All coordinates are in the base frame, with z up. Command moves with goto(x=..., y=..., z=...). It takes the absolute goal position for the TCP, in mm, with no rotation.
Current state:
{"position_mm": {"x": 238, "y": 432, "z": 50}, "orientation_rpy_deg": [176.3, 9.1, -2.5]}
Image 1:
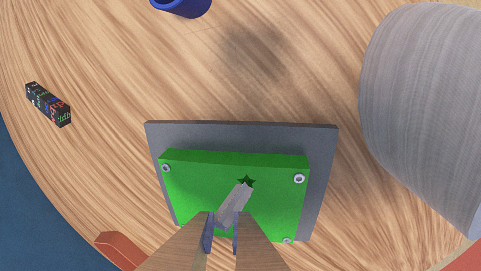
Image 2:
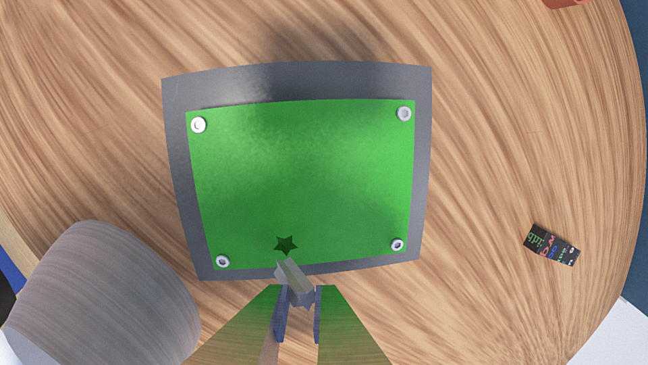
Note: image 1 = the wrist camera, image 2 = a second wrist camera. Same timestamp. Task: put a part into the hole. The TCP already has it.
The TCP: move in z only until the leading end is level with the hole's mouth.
goto(x=238, y=432, z=40)
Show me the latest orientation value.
[176.3, 9.1, -2.5]
